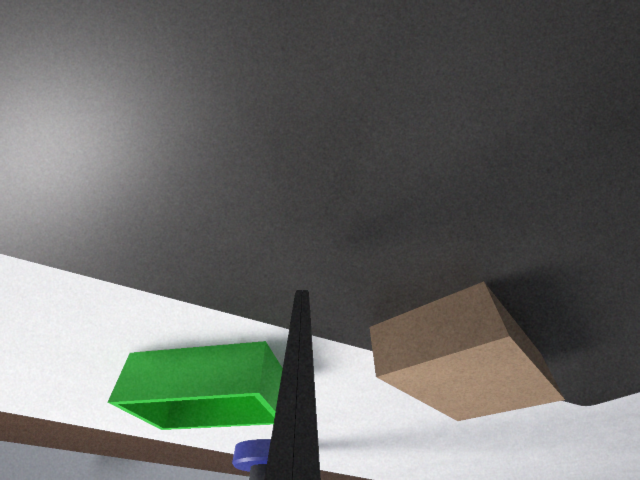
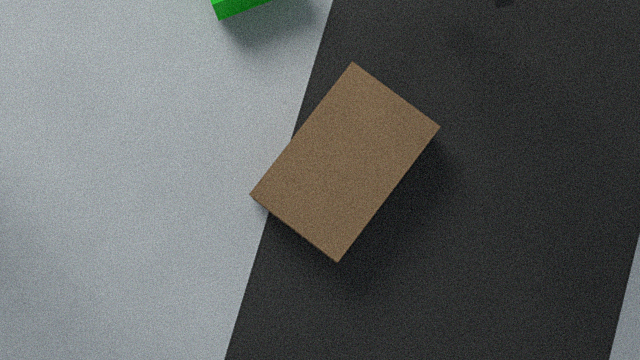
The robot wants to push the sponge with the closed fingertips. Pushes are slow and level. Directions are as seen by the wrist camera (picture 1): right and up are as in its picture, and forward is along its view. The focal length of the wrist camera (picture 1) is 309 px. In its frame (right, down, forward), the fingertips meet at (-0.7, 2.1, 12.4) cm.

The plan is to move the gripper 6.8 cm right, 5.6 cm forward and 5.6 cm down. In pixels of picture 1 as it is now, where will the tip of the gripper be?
(423, 372)

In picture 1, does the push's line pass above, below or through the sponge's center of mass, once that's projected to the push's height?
Below it

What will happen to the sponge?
It slides, and turns counterclockwise by about 15° (seen from above).

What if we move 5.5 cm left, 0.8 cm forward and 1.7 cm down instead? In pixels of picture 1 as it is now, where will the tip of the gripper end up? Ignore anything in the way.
(174, 330)
